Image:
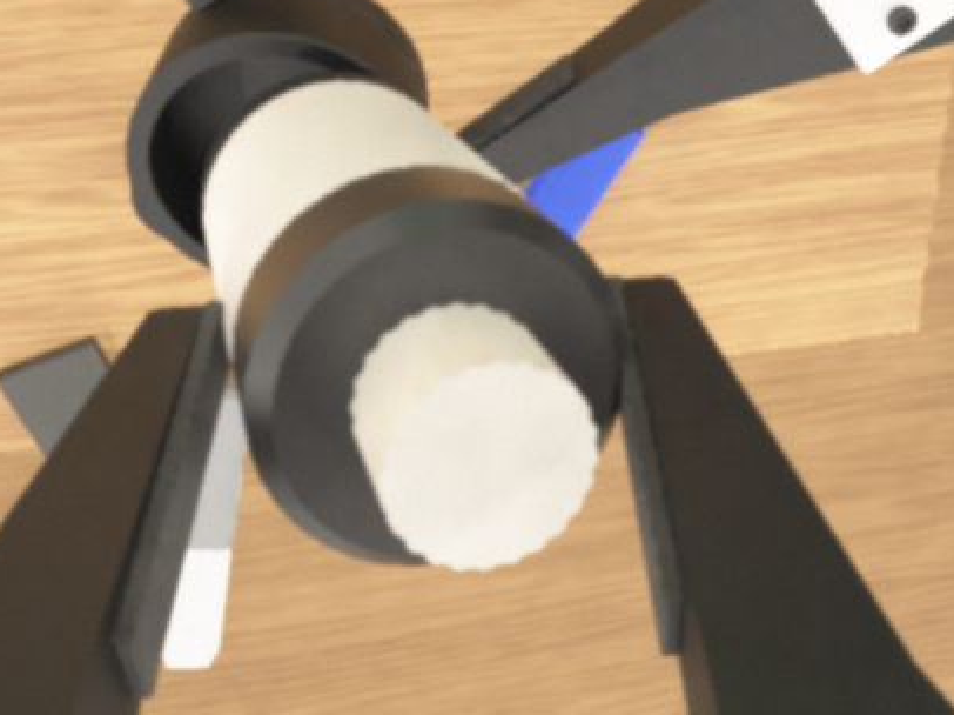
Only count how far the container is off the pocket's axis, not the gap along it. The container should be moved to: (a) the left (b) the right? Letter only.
a
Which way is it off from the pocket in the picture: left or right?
Right
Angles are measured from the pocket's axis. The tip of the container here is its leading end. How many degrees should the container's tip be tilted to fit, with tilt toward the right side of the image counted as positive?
10°
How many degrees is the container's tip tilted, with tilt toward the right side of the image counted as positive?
-10°
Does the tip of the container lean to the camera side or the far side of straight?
It leans to the far side, by 19°.
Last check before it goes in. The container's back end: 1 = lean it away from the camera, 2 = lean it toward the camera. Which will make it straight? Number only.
1
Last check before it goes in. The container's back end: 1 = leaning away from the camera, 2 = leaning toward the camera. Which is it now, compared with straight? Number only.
2
